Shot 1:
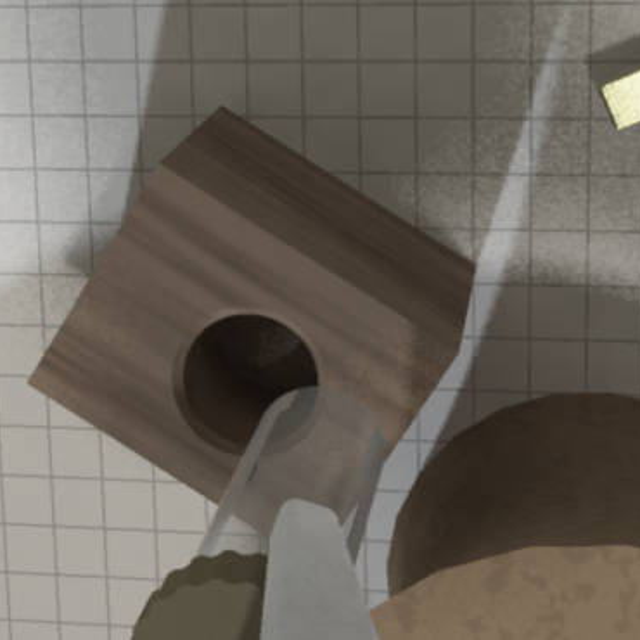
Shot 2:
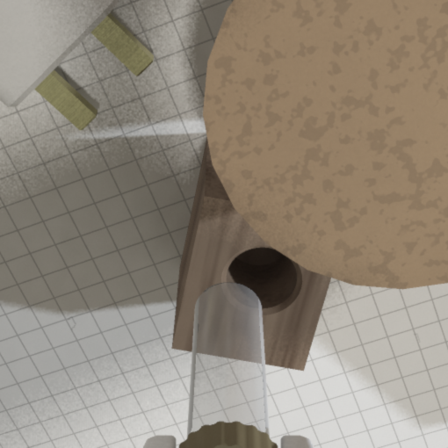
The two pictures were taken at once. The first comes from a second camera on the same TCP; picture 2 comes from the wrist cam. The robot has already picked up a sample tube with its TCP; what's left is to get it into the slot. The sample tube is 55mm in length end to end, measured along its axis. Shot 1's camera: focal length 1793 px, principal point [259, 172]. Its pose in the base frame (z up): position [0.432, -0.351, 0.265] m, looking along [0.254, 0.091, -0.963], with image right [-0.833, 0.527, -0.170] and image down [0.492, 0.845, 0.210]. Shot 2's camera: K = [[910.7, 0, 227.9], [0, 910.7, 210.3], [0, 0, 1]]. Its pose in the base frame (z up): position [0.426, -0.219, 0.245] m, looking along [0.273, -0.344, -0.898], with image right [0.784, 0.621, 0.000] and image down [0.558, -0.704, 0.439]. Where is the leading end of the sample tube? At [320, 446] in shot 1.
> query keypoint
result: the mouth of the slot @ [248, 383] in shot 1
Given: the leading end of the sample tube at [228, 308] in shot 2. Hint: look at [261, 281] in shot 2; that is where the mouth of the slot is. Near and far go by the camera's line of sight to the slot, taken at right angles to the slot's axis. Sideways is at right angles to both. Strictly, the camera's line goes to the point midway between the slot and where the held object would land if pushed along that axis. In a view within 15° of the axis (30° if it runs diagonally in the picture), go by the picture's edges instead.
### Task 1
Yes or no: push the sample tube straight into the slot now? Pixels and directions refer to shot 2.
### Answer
No. Move the sample tube 8.1 mm right and 12.1 mm away from the camera. Then push it straight in.
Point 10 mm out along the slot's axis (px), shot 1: [234, 408]
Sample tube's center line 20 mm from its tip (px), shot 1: [293, 515]
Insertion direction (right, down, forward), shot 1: [0.17, -0.21, 0.96]
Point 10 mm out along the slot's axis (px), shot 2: [263, 301]
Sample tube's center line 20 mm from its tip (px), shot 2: [228, 362]
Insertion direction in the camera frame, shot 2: [0.00, -0.44, 0.90]
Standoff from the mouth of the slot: 32.1 mm
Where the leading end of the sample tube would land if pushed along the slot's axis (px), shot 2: [228, 240]
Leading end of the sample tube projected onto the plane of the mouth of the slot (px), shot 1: [354, 358]
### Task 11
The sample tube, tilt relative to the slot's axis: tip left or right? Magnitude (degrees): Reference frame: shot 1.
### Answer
0 deg
